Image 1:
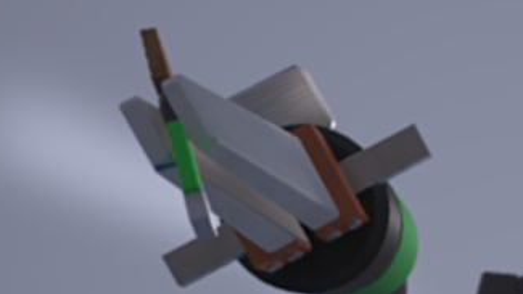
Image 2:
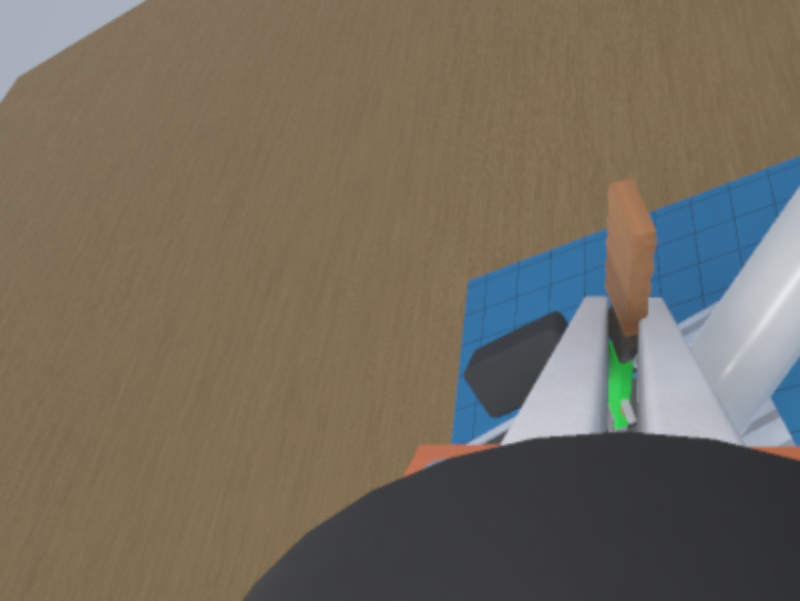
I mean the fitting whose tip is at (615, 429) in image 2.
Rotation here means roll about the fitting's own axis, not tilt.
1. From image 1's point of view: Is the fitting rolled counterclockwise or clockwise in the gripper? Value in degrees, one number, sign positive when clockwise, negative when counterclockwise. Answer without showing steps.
19.0
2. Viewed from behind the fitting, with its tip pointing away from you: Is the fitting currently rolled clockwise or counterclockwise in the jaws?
Counterclockwise
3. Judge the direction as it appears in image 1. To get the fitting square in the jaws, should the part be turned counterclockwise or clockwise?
Counterclockwise
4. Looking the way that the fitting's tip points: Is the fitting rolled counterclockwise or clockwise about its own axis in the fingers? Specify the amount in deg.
Counterclockwise, 19.0°
